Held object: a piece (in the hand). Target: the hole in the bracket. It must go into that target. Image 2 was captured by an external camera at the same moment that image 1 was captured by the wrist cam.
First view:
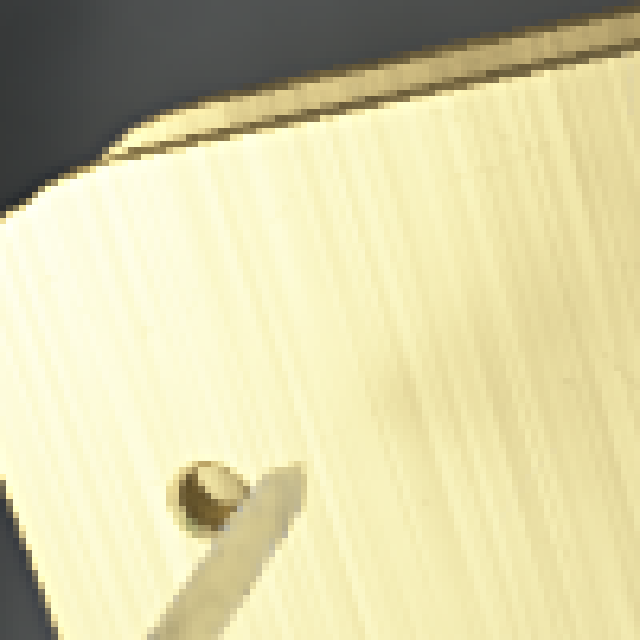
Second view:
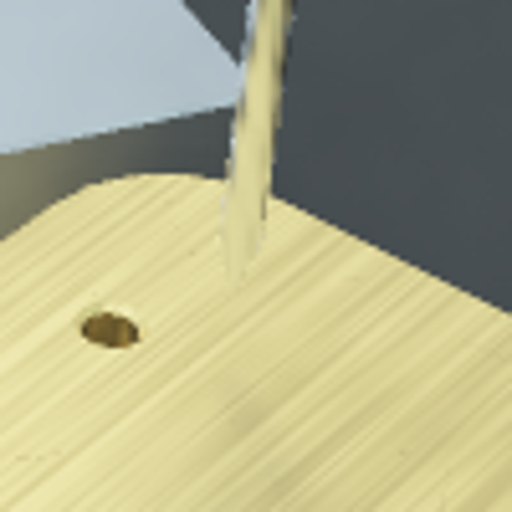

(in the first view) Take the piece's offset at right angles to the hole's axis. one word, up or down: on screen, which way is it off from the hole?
up
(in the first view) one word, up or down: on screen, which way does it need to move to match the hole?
down
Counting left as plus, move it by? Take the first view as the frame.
9 mm
